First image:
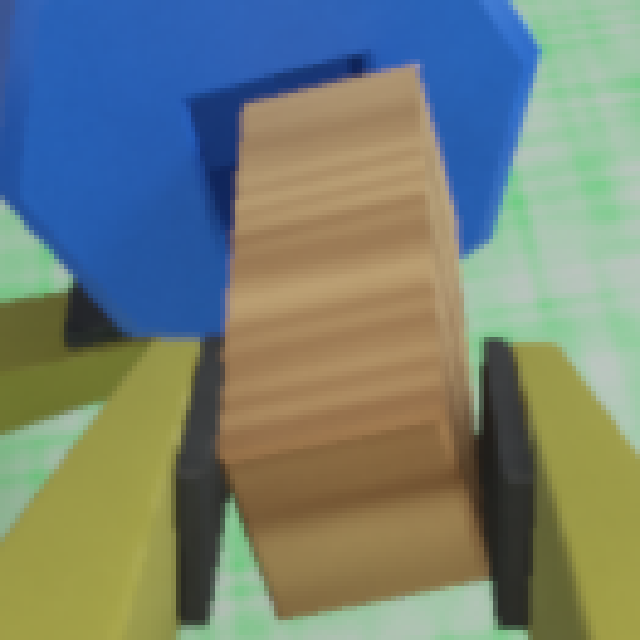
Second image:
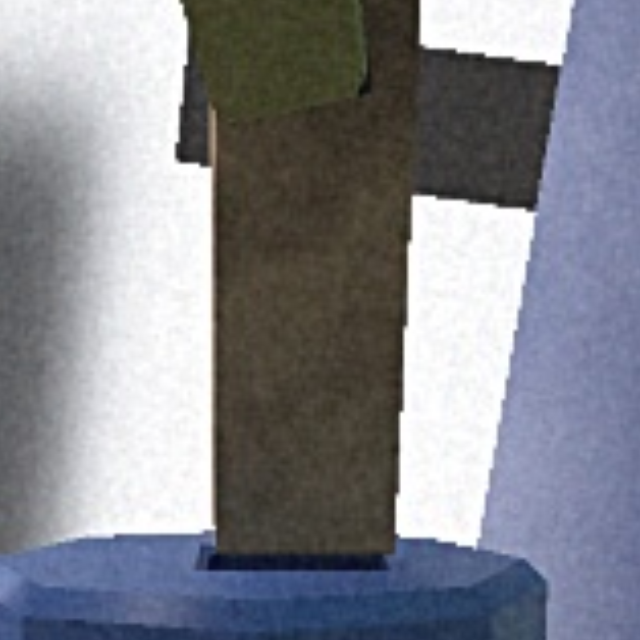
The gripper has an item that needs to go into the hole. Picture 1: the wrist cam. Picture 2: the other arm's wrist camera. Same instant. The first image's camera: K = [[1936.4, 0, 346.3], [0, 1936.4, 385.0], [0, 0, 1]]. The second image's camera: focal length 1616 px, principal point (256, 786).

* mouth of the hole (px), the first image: (295, 162)
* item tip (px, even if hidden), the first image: (351, 157)
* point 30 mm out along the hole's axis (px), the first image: (347, 324)
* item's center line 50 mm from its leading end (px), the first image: (356, 489)
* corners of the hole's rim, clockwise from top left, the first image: (187, 106), (363, 60), (396, 215), (229, 259)
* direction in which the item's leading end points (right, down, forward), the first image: [-0.01, -0.58, 0.81]
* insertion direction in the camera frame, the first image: [-0.17, -0.54, 0.83]
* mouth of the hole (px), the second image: (298, 556)
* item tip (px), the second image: (298, 533)
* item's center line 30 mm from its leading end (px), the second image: (306, 197)
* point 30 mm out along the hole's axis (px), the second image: (300, 211)
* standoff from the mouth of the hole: 1.5 mm
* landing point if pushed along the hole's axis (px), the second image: (298, 549)
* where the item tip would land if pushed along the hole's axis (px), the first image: (348, 150)
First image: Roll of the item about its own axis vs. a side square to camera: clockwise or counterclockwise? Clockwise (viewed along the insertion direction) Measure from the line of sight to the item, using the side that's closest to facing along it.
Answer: counterclockwise
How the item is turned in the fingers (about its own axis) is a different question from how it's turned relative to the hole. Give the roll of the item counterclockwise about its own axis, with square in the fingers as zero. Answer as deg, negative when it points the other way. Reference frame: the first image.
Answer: 15
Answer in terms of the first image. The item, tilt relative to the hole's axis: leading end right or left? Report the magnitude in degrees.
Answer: right, 10 degrees
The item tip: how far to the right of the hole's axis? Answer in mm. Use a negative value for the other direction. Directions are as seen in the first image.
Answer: 5.1
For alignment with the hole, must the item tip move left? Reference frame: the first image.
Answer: yes
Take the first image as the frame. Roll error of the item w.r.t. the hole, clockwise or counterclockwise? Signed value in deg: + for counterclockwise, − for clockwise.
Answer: 3
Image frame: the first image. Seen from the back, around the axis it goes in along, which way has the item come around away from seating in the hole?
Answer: Counterclockwise
